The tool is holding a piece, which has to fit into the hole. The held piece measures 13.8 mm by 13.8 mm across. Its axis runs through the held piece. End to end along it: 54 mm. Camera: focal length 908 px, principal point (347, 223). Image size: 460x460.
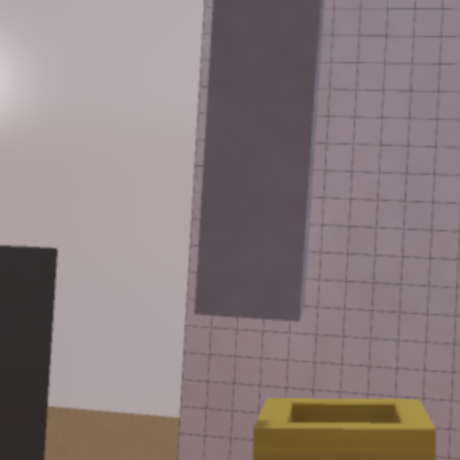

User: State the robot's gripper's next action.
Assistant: Swing the piece's tail end 3.1° left and 4.5° away from the camera, pivoting on its tip. Shift the piece 13.1 mm right and 5.7 mm away from the camera. Then slide it straight in.
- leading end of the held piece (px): (252, 310)
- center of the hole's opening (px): (343, 412)
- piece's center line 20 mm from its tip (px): (261, 165)
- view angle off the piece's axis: 81.5°
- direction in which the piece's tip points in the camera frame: [-0.07, 1.00, 0.05]
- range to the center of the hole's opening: 13.4 cm

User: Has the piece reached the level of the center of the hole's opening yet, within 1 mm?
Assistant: no
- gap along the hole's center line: 15.0 mm
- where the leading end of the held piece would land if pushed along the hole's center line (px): (250, 419)
